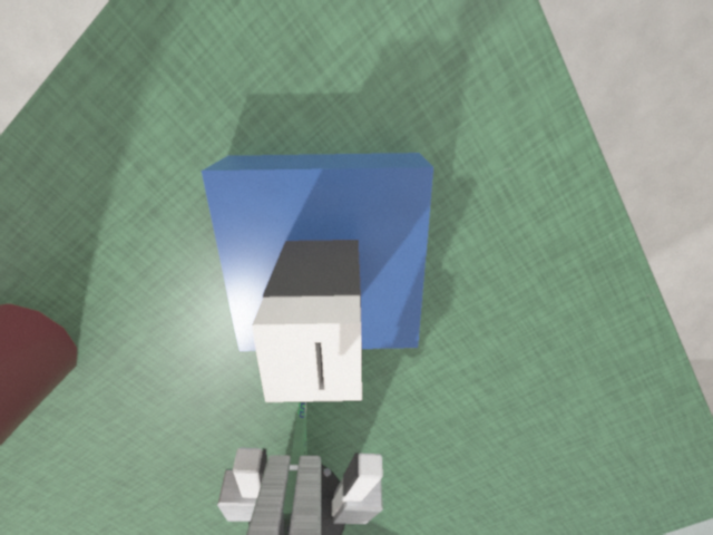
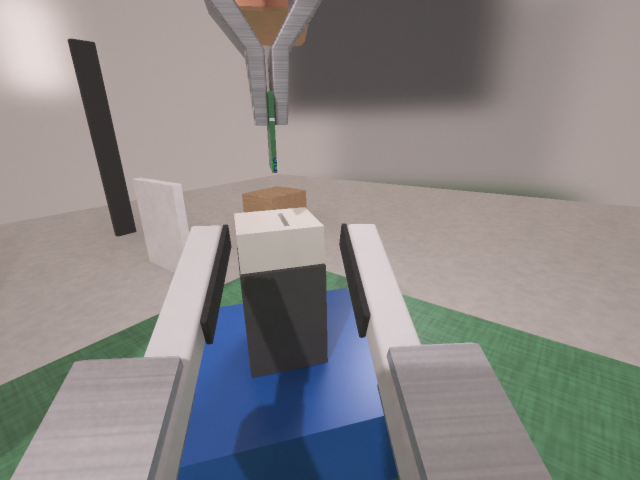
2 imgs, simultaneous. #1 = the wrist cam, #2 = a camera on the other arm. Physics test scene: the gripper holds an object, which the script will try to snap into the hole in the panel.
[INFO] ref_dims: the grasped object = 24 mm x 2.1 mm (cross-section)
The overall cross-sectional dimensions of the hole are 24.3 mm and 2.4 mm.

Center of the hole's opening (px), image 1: [320, 367]
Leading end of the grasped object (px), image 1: [303, 426]
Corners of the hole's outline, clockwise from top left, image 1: [314, 342], [321, 342], [324, 390], [318, 390]
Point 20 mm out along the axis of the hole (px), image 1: [315, 410]
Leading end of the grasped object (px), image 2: [273, 169]
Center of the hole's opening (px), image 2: [283, 219]
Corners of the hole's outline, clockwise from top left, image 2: [277, 213], [281, 213], [290, 225], [284, 226]
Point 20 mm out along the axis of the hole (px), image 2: [280, 178]
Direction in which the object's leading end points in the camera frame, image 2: [0.01, 0.94, 0.33]
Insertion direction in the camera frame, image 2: [0.03, 0.94, 0.33]
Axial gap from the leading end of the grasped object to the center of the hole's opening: 24.6 mm
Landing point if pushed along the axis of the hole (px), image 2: [276, 221]
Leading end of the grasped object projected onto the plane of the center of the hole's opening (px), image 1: [311, 371]
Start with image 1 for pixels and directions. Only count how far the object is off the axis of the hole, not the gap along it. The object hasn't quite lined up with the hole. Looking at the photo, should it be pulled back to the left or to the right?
It should be pulled back to the right.
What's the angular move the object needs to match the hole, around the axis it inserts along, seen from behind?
4 degrees counterclockwise
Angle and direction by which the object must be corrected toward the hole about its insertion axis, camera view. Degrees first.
4° counterclockwise
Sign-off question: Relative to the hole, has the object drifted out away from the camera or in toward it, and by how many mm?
Out away from the camera, 2.7 mm
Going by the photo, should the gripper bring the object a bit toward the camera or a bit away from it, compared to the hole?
A bit toward the camera, 2.7 mm.
